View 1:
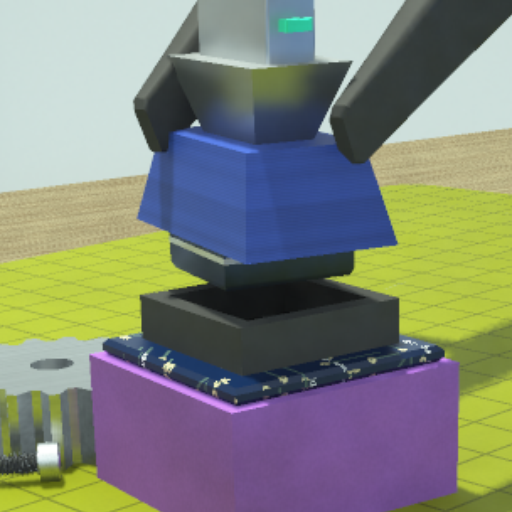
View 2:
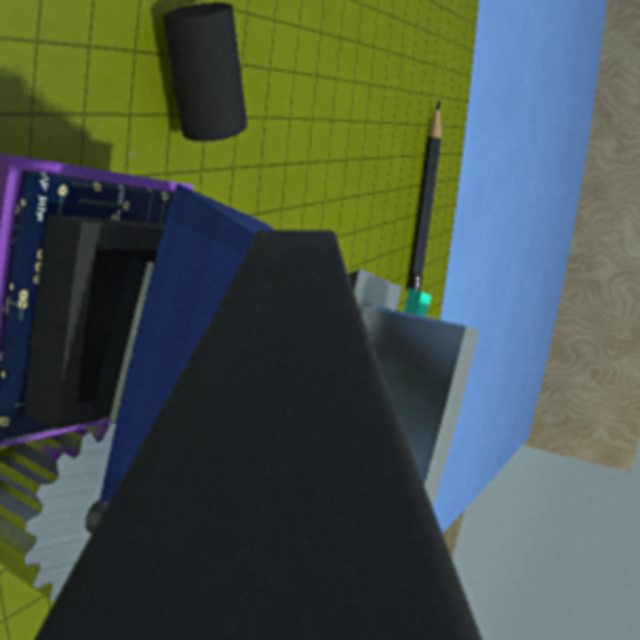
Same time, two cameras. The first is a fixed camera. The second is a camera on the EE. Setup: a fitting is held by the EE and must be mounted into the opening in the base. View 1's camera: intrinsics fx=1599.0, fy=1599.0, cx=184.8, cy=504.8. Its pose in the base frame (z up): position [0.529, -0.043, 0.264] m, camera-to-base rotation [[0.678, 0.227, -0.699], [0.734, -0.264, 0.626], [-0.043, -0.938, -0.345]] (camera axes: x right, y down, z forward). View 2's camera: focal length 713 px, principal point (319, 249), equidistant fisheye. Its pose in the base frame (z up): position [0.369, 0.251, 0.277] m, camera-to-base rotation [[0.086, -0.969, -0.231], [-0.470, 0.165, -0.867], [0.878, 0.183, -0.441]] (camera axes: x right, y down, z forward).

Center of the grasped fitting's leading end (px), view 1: (260, 270)
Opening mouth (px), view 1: (267, 296)
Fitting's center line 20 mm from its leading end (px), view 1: (257, 160)
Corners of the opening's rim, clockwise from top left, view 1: (168, 295), (285, 274), (368, 297), (247, 320)
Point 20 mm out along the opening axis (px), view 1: (264, 186)
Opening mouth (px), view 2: (137, 323)
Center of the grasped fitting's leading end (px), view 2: (154, 340)
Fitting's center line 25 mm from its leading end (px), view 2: (277, 379)
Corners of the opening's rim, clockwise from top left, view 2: (95, 248), (193, 251), (172, 384), (76, 404)
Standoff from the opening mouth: 4 mm
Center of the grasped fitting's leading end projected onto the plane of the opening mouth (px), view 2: (135, 333)
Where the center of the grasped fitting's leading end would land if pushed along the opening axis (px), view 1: (261, 294)
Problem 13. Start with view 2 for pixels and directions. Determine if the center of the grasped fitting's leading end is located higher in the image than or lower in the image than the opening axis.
Lower
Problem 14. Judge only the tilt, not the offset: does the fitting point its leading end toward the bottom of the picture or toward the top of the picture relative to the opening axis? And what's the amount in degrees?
0°
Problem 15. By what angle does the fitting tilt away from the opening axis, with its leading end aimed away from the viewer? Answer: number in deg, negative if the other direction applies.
0
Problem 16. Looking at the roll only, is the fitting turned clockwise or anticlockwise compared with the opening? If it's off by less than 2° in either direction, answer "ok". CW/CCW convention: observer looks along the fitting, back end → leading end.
Clockwise
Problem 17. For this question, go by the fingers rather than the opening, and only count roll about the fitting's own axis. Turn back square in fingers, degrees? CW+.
-32°
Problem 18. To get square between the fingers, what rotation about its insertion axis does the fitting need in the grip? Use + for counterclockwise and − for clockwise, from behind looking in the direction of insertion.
32°
